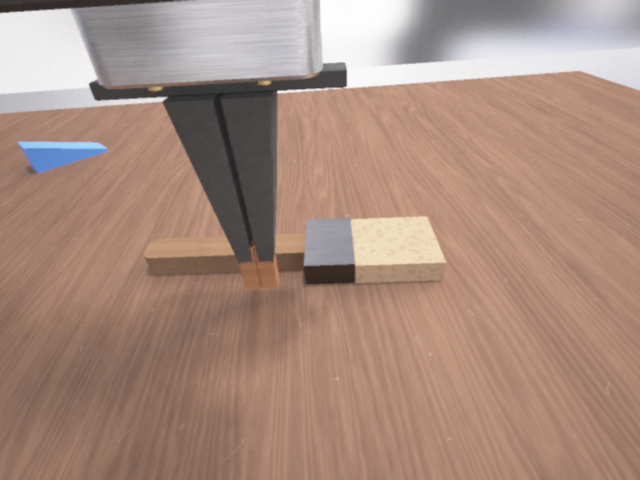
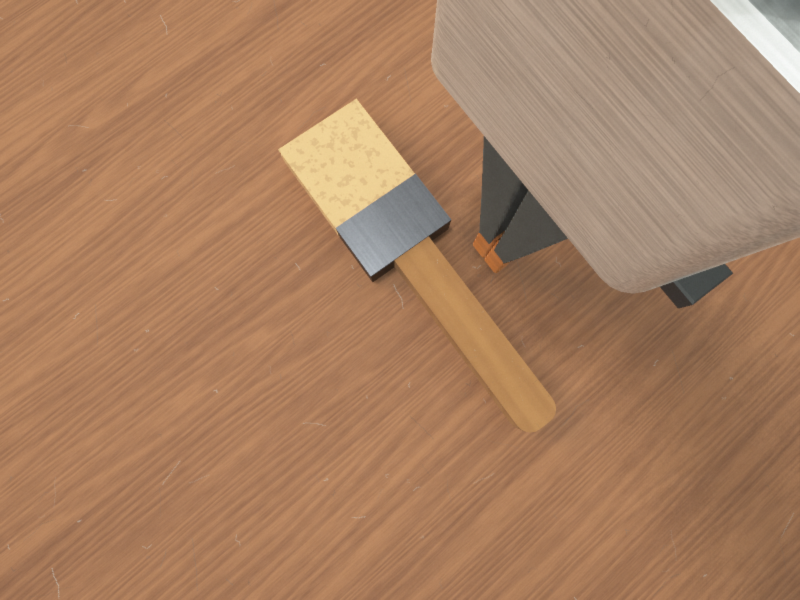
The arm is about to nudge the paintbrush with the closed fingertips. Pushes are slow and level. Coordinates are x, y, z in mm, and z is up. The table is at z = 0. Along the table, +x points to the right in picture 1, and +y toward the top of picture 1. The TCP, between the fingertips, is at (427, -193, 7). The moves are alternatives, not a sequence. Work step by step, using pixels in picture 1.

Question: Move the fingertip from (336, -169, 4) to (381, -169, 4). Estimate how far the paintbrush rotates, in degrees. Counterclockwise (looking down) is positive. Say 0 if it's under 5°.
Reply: Center of mass: (313, 250)
Path: (109, 264) to (186, 261)
Looking along the push, its line passes 4 mm right of the center of mass.
That leaves almost no lever to turn it.
Answer: 0

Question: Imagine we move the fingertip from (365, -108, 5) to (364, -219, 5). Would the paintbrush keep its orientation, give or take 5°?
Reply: Center of mass: (313, 250)
Path: (189, 205) to (117, 330)
Looking along the push, its line passes 88 mm right of the center of mass.
Pushing on the right turns it counterclockwise.
Answer: No.
